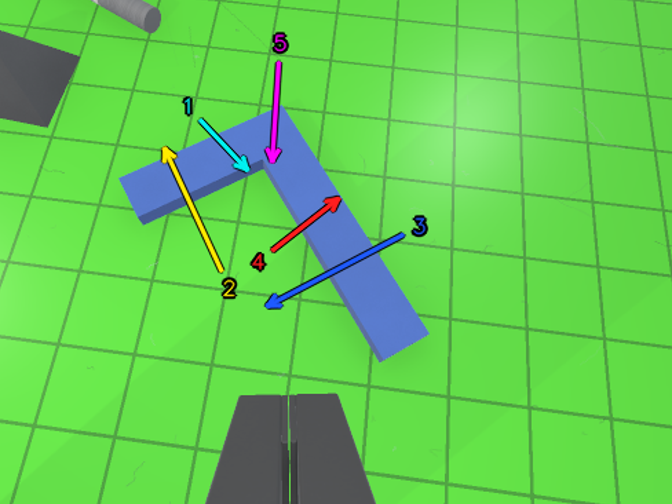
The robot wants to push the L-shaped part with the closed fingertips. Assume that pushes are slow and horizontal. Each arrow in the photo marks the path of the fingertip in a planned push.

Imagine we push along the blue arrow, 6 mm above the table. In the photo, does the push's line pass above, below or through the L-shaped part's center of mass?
Below it

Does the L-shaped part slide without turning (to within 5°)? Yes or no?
No
